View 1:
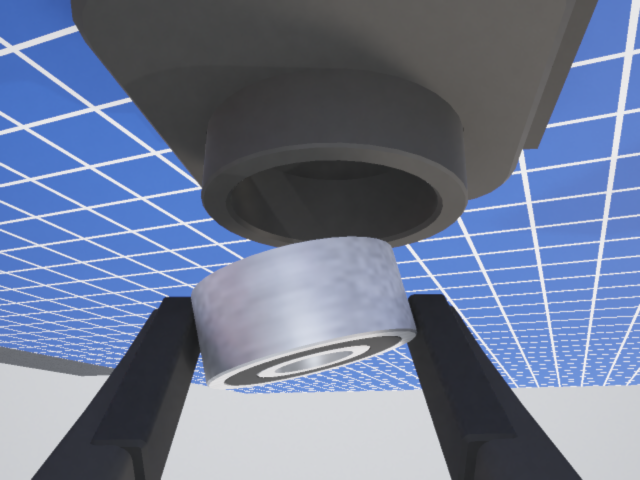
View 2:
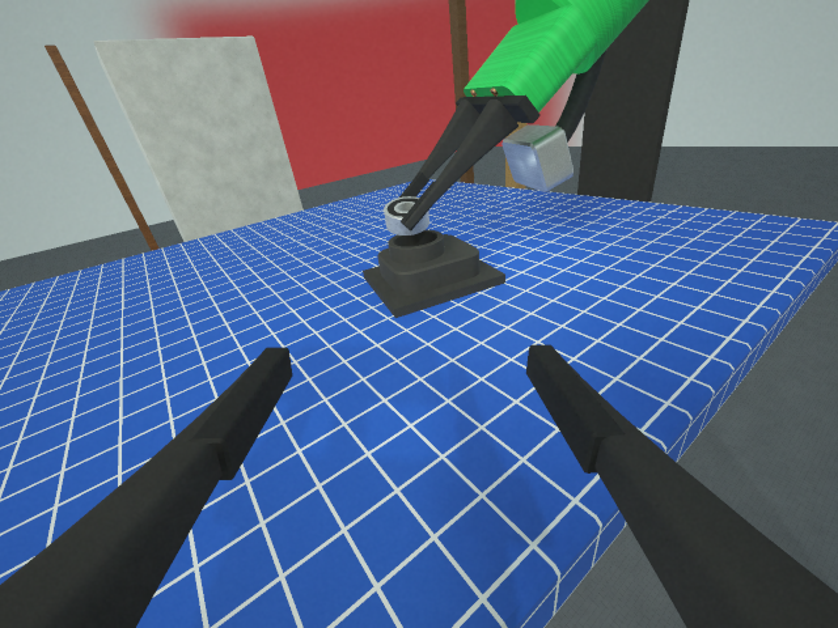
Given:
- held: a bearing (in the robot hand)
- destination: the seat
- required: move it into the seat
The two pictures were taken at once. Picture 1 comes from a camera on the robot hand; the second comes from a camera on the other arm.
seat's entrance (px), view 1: (333, 211)
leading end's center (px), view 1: (293, 277)
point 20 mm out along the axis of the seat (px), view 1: (332, 342)
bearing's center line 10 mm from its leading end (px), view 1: (309, 341)
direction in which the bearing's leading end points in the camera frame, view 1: [-0.24, -0.92, 0.31]
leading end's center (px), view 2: (407, 223)
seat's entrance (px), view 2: (415, 238)
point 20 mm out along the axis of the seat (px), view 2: (411, 210)
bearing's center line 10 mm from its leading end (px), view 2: (406, 211)
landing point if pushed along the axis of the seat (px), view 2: (409, 236)
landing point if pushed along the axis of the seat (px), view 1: (295, 217)
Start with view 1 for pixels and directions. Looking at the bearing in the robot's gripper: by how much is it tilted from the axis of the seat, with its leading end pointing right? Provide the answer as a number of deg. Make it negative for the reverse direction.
-15
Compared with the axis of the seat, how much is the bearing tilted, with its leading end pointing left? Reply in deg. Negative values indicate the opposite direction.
+15
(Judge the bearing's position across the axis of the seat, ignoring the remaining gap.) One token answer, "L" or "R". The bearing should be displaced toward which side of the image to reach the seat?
R
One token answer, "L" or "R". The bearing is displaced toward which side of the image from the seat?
L
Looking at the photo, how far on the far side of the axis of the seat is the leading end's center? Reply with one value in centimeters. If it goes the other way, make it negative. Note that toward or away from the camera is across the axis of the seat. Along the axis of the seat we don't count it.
+0.29
